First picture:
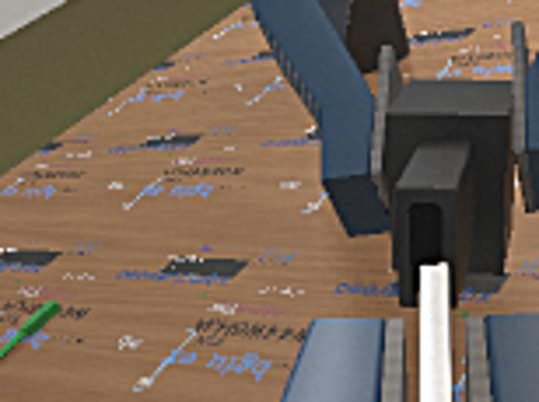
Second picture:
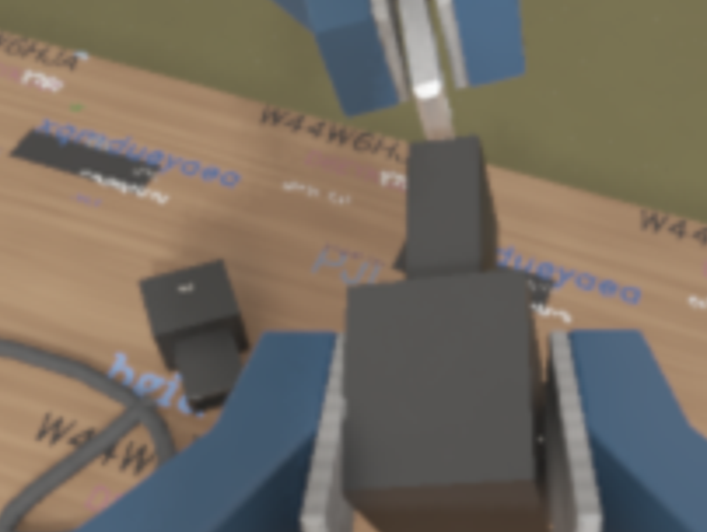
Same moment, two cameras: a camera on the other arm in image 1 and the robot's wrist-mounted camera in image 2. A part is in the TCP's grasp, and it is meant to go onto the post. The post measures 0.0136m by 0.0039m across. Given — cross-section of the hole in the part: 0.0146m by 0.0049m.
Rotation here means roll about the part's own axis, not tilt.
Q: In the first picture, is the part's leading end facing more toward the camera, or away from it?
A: Toward
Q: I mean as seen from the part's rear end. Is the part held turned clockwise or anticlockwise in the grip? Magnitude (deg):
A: Anticlockwise, 10°
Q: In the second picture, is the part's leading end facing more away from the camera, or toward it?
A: Away
